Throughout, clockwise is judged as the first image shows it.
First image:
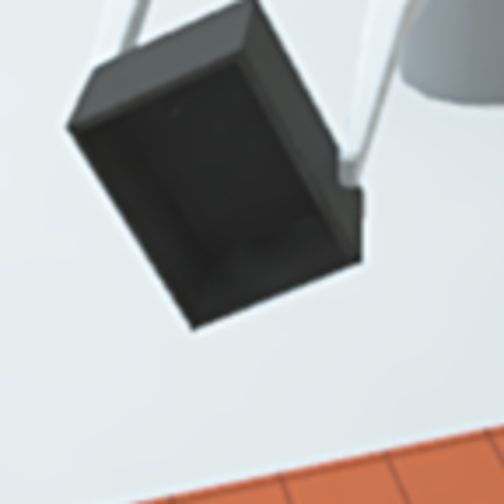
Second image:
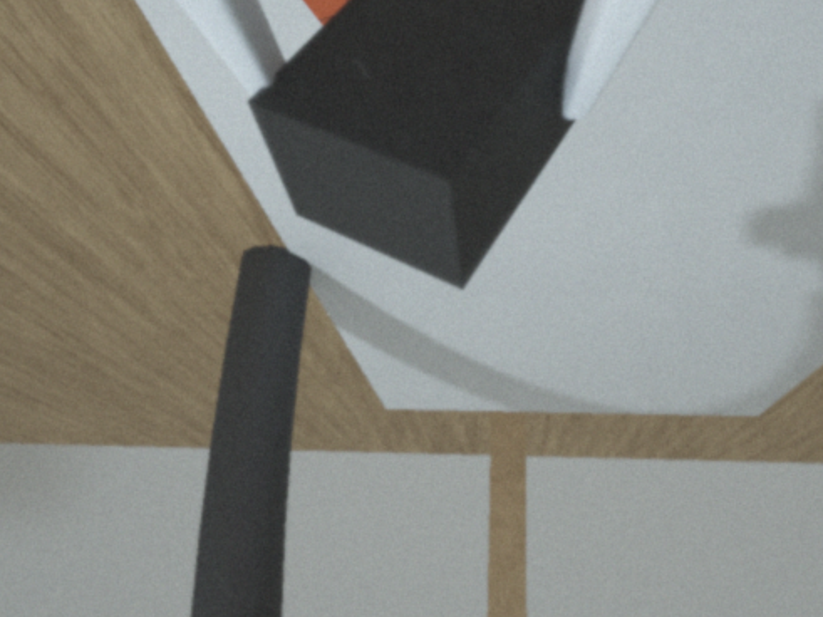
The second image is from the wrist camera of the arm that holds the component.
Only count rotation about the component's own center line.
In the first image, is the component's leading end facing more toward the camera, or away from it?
toward
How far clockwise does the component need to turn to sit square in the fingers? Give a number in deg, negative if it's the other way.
30
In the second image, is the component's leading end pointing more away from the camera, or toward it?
away
